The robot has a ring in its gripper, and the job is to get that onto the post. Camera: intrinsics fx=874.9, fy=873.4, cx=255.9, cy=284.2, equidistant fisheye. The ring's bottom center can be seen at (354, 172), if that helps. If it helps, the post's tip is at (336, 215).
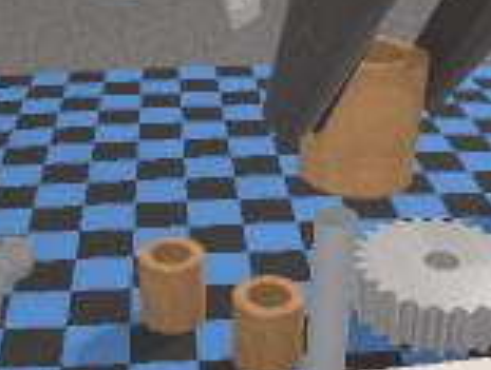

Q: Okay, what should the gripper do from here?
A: Tilt the ring's tail end 2° to the left, pivoting on its bottom. Shift the ring 2.4 mm to the left and 2.2 mm nearer to the camera. Then push it straight on.

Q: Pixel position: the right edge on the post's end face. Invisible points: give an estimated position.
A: (358, 217)

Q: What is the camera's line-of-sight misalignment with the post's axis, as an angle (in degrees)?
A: 62°

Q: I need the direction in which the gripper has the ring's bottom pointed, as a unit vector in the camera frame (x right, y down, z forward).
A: [-0.05, 0.83, 0.56]

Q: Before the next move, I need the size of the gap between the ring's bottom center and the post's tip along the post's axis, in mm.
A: 6.5 mm

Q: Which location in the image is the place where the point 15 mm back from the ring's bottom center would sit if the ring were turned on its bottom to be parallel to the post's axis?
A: (361, 79)

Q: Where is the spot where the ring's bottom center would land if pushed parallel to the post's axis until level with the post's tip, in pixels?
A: (351, 210)
